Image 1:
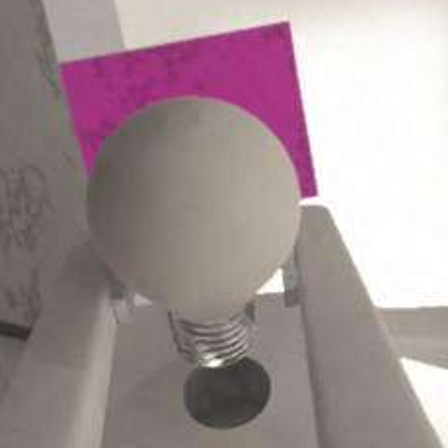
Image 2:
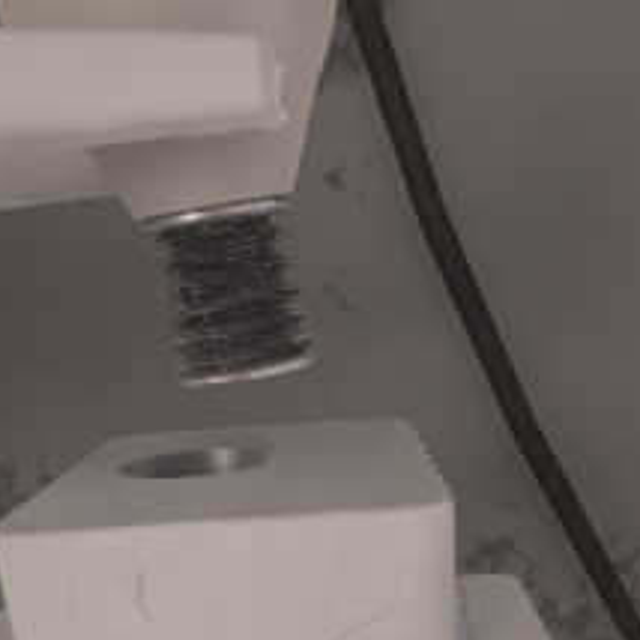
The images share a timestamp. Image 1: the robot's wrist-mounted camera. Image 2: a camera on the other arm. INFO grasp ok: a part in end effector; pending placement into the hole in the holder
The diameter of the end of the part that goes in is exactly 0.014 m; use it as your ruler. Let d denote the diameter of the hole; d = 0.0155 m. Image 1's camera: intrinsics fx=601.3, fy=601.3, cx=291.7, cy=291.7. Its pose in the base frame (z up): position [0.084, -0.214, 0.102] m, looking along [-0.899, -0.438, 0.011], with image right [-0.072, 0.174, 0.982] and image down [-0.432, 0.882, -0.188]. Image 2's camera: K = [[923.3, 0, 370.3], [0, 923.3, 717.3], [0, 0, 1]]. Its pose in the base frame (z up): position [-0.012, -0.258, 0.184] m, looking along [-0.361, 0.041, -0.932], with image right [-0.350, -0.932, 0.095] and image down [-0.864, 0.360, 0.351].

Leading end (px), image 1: (215, 335)
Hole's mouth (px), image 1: (226, 389)
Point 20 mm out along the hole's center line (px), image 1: (210, 315)
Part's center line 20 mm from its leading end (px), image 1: (204, 259)
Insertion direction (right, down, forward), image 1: [0.04, 0.68, 0.73]
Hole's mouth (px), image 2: (197, 462)
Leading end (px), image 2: (248, 371)
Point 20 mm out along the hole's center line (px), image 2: (165, 233)
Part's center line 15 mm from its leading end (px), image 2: (211, 194)
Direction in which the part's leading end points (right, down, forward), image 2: [0.15, 0.87, 0.48]
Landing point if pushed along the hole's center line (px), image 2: (257, 456)
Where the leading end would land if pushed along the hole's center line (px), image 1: (221, 363)

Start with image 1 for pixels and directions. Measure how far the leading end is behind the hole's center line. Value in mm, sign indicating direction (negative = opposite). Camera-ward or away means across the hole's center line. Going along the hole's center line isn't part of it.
6.0

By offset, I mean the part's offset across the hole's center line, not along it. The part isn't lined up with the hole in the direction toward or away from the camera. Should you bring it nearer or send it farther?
Nearer

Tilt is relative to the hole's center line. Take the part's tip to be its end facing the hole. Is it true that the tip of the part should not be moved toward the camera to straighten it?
No

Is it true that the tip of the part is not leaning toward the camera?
Yes

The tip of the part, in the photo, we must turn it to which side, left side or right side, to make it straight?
right
